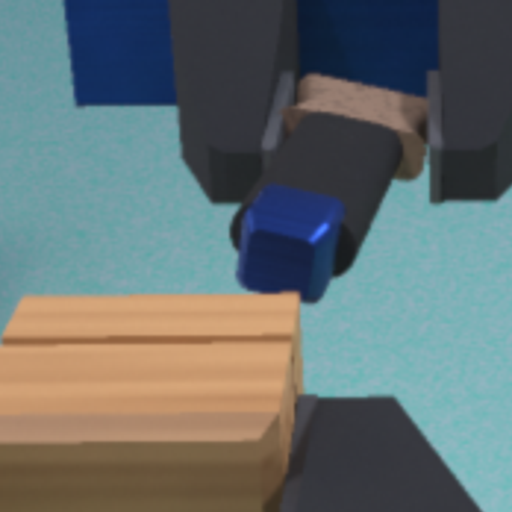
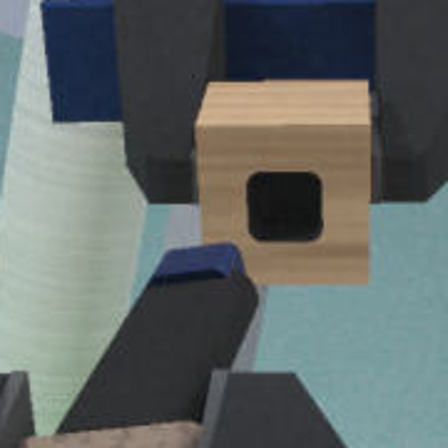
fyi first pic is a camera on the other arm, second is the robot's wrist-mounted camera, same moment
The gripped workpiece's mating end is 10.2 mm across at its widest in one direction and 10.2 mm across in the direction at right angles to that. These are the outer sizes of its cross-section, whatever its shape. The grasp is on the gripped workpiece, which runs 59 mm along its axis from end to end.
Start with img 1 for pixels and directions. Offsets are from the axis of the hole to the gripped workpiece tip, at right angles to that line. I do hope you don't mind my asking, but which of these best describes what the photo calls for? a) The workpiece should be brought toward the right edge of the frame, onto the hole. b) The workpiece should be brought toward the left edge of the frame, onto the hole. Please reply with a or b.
b
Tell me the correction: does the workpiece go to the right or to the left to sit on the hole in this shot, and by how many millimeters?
To the left, 7 millimeters
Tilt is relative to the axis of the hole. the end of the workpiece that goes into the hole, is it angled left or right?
left
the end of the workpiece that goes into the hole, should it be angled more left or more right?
right
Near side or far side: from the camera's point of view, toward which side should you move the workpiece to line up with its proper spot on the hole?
Far side
